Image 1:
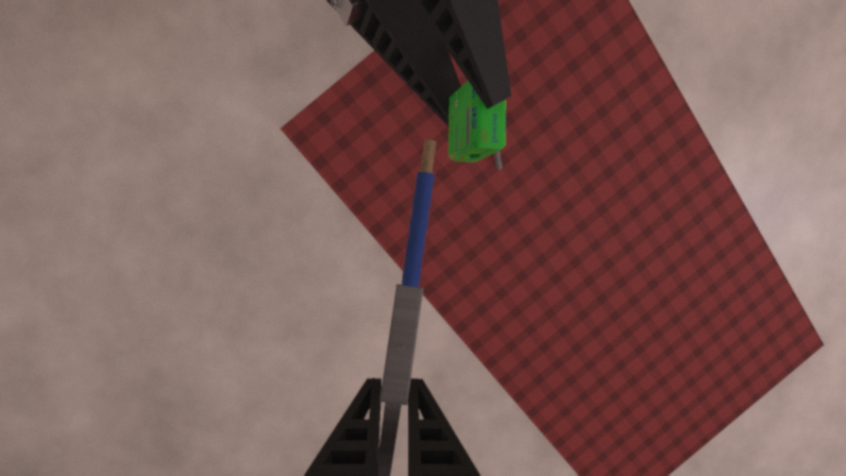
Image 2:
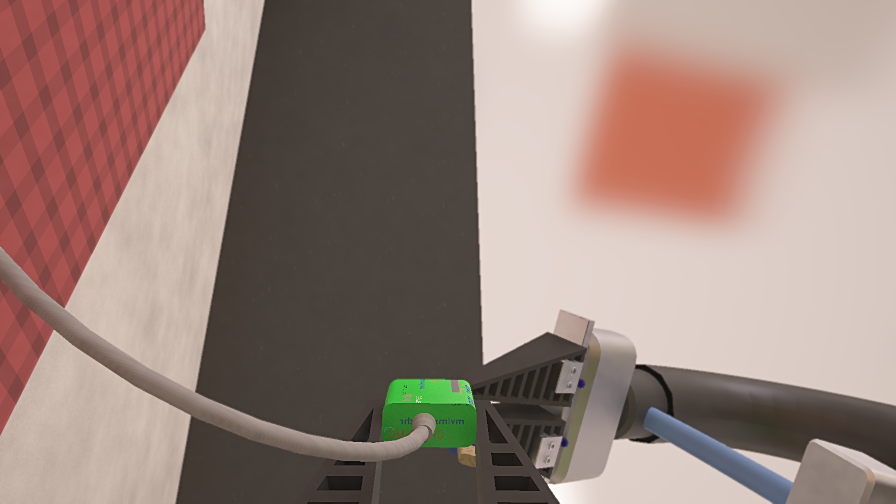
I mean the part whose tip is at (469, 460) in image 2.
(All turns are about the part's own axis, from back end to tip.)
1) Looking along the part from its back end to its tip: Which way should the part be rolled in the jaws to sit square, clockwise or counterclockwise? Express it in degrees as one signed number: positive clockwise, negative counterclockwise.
+0.3
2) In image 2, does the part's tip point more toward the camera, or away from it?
Toward
